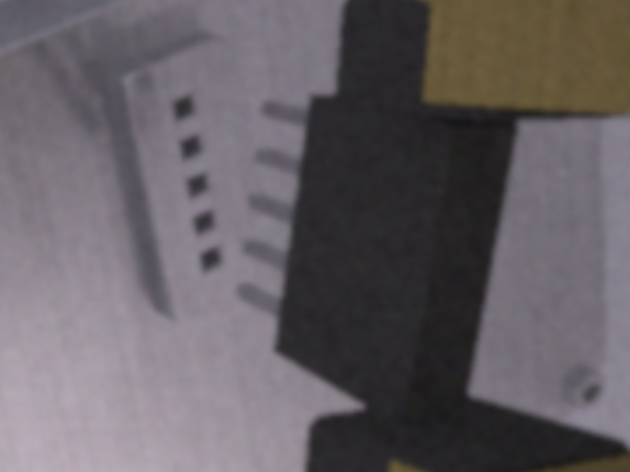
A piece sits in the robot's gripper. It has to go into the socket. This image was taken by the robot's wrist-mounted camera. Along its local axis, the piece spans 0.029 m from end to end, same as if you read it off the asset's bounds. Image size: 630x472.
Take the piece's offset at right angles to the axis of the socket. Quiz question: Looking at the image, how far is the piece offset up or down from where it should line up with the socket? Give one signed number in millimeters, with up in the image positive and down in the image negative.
+0.9 mm
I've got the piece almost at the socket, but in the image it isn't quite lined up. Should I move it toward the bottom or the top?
bottom
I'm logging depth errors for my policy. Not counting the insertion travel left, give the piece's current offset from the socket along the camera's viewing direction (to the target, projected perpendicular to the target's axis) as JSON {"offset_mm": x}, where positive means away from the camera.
{"offset_mm": -1.6}
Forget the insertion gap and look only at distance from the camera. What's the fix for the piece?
Move it away from the camera.
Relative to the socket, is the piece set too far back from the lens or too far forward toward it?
Too far forward toward the lens, 1.6 mm.
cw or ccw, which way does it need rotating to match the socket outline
ccw
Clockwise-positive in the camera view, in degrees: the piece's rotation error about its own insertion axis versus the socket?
21°
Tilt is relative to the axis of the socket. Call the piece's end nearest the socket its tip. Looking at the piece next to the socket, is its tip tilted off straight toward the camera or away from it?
Its tip is tilted off away from the camera.
